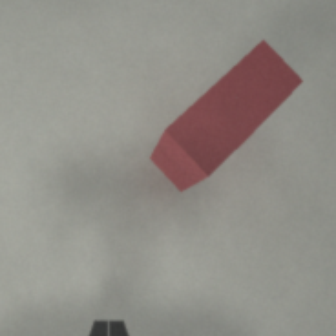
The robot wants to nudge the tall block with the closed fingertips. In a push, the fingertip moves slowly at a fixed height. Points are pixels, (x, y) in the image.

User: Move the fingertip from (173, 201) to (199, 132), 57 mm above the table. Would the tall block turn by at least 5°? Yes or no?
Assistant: Yes
